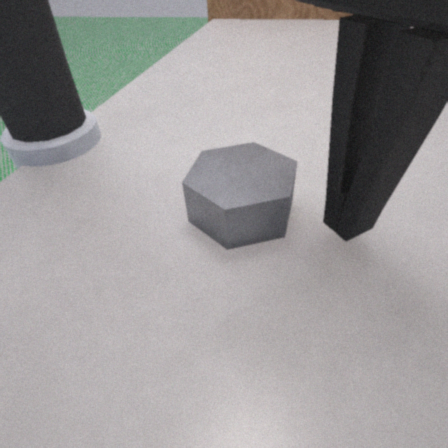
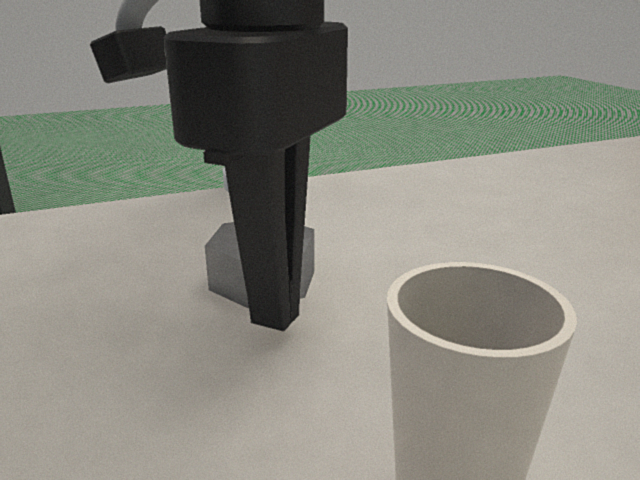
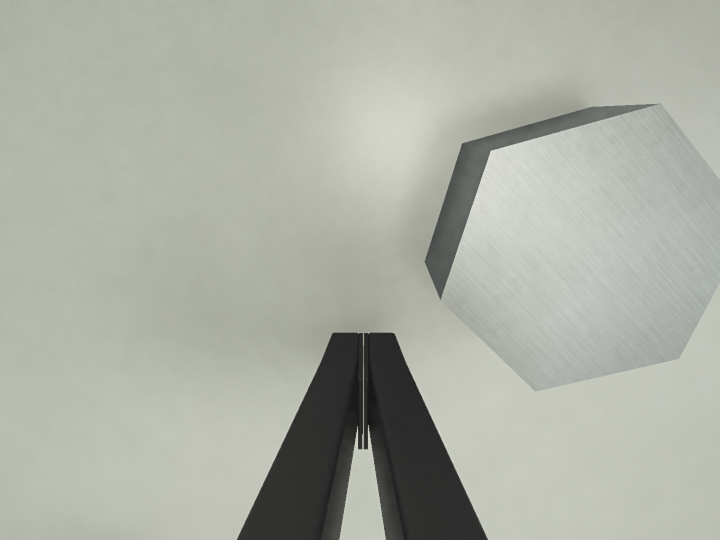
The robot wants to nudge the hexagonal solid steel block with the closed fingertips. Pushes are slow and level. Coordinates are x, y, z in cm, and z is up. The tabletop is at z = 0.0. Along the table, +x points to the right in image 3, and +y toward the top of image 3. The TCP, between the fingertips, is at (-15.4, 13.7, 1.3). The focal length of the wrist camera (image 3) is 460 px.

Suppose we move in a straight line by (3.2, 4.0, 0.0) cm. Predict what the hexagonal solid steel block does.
It slides, and turns clockwise by about 20° (seen from above).

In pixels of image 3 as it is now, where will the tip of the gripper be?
(465, 252)
